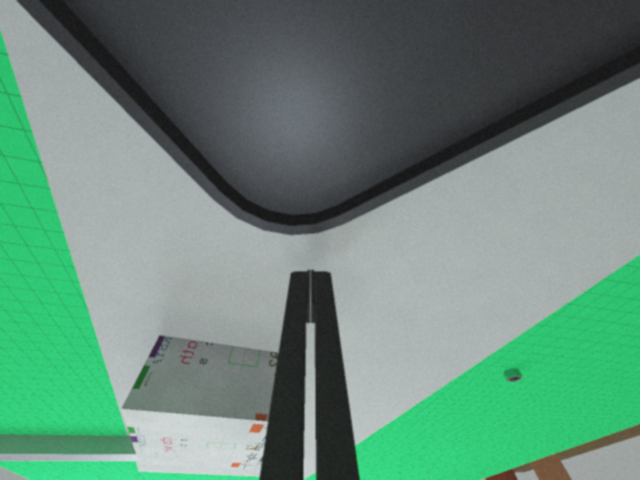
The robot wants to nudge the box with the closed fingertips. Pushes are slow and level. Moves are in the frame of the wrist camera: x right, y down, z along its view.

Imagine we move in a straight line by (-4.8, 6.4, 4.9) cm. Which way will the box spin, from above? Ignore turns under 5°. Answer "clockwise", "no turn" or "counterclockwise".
no turn
